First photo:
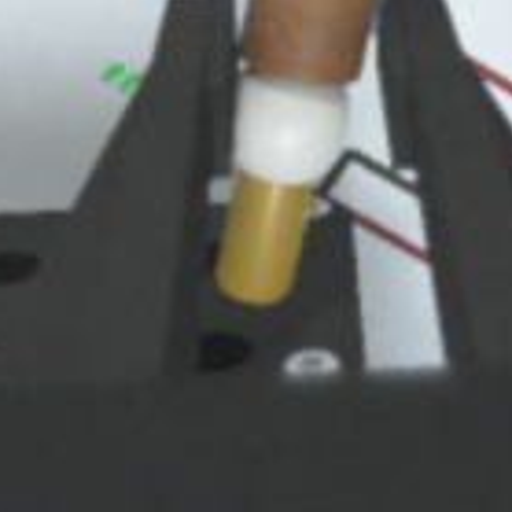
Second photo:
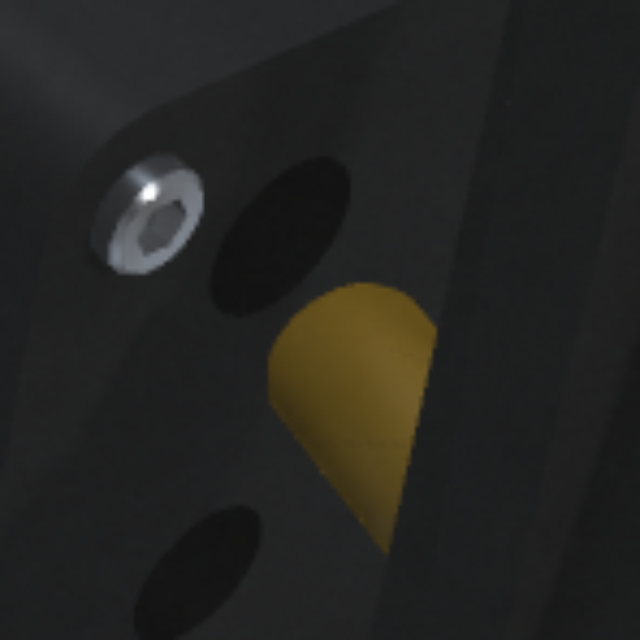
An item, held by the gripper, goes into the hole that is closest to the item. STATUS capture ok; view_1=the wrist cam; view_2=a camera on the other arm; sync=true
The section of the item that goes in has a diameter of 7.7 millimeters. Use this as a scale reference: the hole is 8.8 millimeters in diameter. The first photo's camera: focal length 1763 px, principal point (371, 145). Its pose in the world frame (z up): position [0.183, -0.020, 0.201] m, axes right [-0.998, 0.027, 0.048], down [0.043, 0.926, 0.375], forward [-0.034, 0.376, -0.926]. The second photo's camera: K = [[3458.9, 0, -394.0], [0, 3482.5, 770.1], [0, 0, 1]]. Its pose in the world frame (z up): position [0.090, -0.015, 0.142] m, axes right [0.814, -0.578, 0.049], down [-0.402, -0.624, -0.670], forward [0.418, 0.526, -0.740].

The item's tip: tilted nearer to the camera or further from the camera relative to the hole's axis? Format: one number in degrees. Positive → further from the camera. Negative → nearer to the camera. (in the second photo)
10

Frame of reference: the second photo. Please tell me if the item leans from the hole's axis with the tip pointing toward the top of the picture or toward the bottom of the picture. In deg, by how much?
up, 9 deg

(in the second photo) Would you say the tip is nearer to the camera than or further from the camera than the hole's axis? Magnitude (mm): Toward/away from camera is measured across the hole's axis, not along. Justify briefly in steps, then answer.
The second photo: tip at (333, 343), hole at (280, 238)
The first photo: tip at (251, 286), hole at (211, 351)
Let g be the gap along the axis, d the offset away from the second photo's camera, and s the offset downward in the second photo
s ≈ 2.2 mm
In the second photo it looks 4.8 mm out along the axis: 0.87 g + 0.49 d = 4.8
In the first photo it looks 4.5 mm across the axis (right is positive): -0.66 d + 0.75 s = 4.5
Solving: g = 7.9 mm, d = -4.3 mm
Answer: nearer, 4.3 mm
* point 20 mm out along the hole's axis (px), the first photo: (199, 173)
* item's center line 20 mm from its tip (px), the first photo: (290, 105)
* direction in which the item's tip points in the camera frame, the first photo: [-0.21, 0.91, 0.37]
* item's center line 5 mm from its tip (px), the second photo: (390, 414)
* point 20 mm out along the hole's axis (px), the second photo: (590, 486)
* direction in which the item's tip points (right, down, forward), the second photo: [-0.37, -0.70, 0.62]
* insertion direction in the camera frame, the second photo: [-0.58, -0.62, 0.53]
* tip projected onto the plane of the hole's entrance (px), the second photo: (214, 245)
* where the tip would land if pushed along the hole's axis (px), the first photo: (256, 357)

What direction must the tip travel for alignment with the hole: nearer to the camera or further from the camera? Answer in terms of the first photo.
further

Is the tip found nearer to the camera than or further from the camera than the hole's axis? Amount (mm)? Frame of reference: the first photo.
nearer, 1.8 mm
